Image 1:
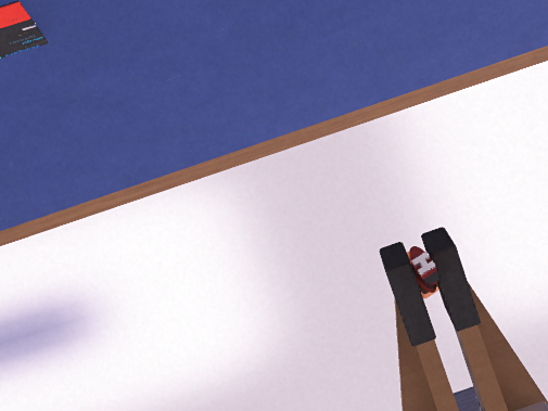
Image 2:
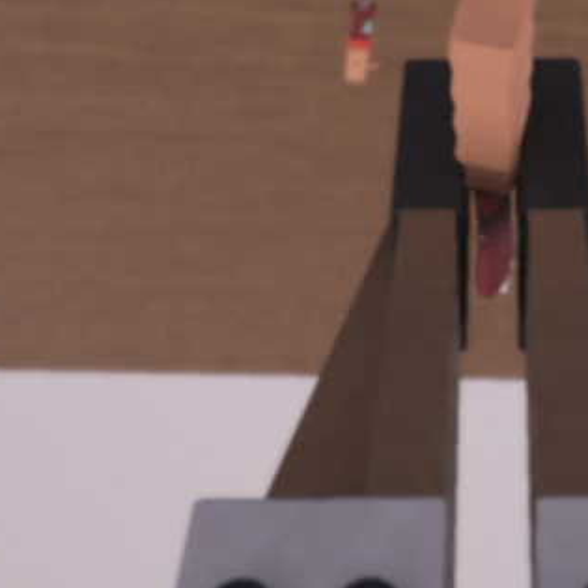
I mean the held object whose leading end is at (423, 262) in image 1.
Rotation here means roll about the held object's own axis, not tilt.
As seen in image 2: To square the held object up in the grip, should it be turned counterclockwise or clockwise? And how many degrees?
13.3° counterclockwise

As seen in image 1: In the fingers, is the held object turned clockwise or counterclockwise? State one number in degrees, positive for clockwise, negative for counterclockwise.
-13.3
